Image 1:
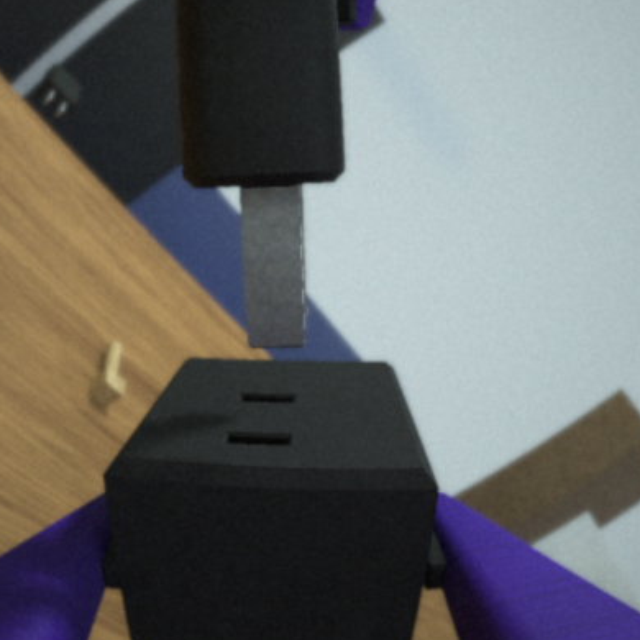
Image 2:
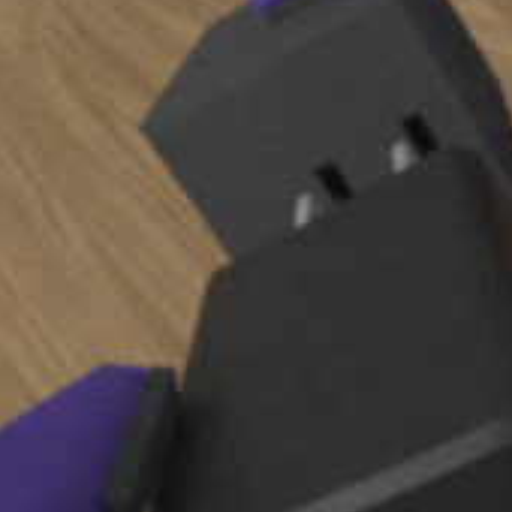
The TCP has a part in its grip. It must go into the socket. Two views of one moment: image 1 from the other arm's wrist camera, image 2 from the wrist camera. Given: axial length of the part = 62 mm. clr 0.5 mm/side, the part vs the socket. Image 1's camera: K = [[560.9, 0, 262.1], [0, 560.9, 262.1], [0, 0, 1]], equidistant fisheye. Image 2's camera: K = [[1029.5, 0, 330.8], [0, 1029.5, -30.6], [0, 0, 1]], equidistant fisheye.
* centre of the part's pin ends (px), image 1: [280, 331]
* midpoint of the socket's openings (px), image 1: [262, 416]
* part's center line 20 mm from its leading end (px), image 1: [273, 166]
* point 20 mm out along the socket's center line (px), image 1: [261, 261]
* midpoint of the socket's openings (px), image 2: [381, 166]
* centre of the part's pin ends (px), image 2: [364, 190]
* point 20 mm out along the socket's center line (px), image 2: [379, 234]
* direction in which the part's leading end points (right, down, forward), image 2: [0.02, -0.22, 0.97]
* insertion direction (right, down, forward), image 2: [0.05, -0.19, 0.98]
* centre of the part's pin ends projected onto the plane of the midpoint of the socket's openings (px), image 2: [367, 155]
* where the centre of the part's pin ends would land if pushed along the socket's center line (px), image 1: [280, 414]
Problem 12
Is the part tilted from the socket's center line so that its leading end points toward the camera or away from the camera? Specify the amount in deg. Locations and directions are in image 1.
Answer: 1° away
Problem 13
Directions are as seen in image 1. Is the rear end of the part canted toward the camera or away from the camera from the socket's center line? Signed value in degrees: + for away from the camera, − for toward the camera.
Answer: -1
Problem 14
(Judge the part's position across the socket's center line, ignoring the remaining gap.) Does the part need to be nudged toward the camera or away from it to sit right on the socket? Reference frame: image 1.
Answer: Toward it
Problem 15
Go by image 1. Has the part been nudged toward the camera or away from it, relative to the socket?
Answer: Away from it
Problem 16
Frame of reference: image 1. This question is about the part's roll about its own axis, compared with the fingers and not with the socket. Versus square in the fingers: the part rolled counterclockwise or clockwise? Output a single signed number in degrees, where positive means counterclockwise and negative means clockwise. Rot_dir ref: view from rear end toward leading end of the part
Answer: 32
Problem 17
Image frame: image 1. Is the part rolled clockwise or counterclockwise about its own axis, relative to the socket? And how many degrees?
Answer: 0°
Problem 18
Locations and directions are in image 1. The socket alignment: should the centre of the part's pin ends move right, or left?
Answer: left
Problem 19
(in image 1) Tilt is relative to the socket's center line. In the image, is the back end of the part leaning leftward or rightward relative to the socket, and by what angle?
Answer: Leftward, 3°
